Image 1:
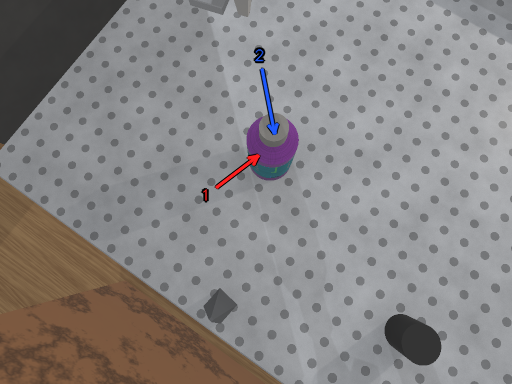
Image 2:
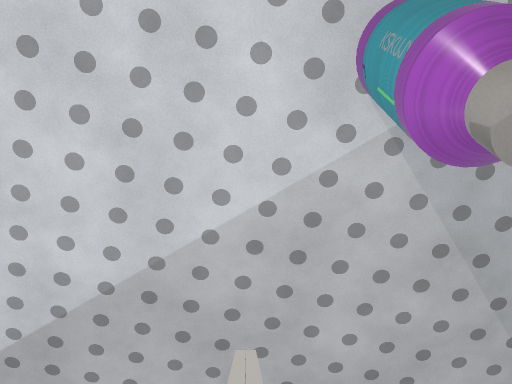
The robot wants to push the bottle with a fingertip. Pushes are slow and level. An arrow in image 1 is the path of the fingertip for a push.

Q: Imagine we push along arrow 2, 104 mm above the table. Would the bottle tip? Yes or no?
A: Yes
